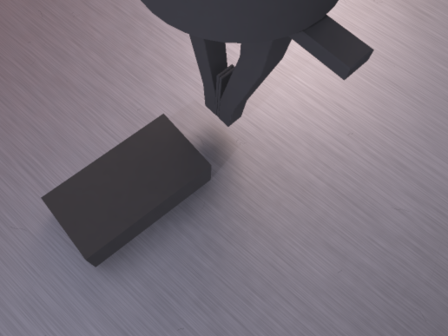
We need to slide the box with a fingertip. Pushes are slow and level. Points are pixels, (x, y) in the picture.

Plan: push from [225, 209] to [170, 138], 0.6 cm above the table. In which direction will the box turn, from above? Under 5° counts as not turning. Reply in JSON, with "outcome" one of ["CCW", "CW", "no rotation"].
{"outcome": "CCW"}
